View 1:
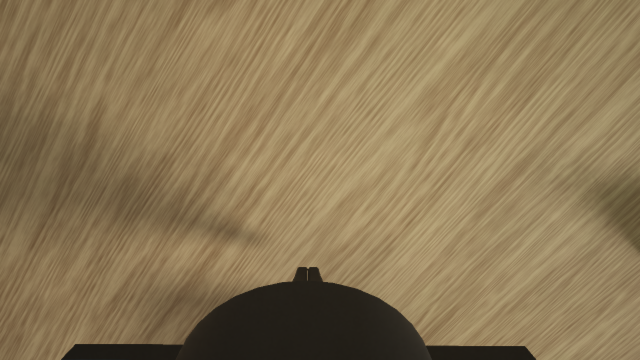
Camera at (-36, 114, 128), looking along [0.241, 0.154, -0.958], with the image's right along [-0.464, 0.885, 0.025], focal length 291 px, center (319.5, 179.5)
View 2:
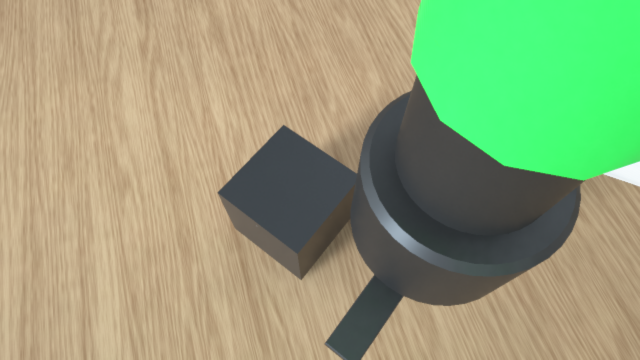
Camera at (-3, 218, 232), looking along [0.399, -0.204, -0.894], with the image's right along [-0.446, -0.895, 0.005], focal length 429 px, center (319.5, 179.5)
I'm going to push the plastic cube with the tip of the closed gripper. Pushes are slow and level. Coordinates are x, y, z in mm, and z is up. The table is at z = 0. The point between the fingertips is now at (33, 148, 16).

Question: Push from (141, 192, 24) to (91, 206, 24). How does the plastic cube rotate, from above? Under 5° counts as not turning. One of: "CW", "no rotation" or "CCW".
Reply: CCW
